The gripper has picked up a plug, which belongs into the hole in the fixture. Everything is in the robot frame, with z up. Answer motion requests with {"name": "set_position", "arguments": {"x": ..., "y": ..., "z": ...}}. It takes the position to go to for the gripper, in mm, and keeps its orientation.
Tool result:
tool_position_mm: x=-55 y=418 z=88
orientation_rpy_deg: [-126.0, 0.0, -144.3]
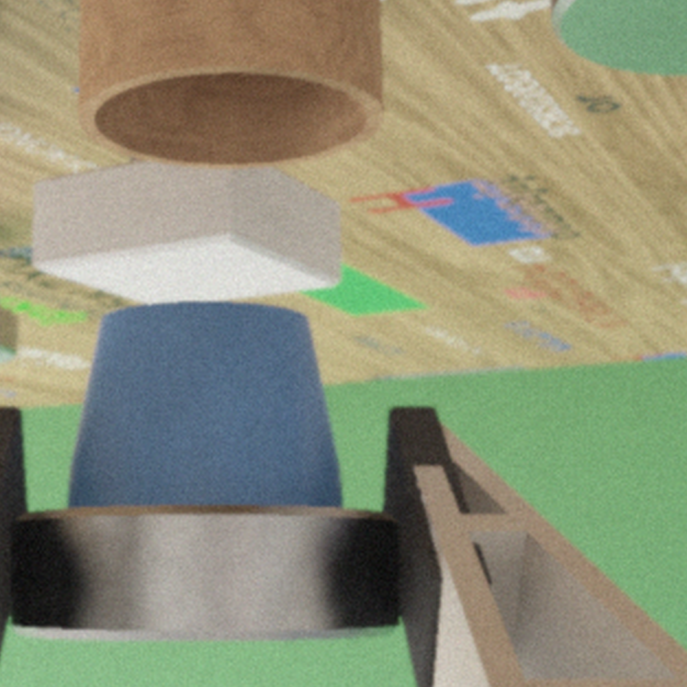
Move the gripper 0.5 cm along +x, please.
{"name": "set_position", "arguments": {"x": -50, "y": 418, "z": 88}}
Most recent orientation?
[-126.0, 0.0, -144.3]
